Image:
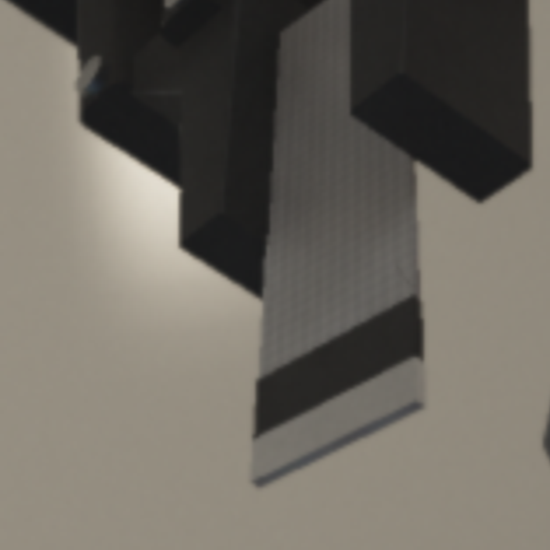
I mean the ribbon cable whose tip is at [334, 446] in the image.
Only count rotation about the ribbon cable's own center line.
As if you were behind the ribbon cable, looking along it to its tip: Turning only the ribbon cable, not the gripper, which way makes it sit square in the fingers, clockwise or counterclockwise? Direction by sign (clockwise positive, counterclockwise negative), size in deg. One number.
+5
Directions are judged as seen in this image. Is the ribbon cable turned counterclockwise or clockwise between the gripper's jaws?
clockwise
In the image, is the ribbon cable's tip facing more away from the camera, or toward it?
toward
